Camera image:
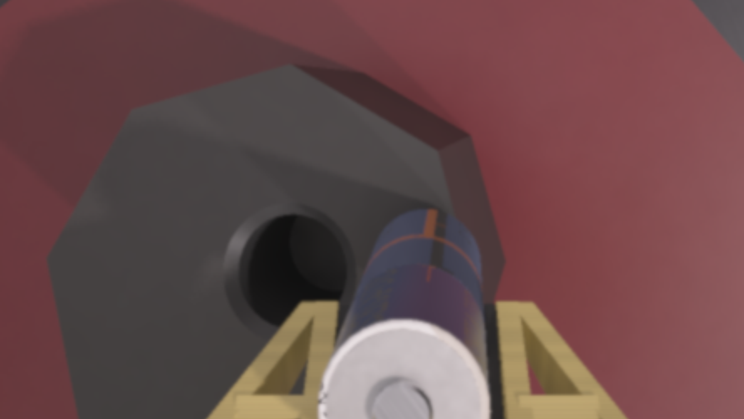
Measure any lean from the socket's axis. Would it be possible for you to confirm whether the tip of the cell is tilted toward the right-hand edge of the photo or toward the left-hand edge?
It is tilted toward the left-hand edge.
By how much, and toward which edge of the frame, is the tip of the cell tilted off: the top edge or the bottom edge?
4° toward the top edge
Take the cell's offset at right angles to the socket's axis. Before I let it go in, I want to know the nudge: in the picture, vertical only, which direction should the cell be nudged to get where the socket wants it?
Down
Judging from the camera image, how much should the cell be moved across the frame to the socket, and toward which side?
19.2 mm toward the left
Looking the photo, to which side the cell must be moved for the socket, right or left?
Left
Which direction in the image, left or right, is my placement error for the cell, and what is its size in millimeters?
Right, 19.2 mm
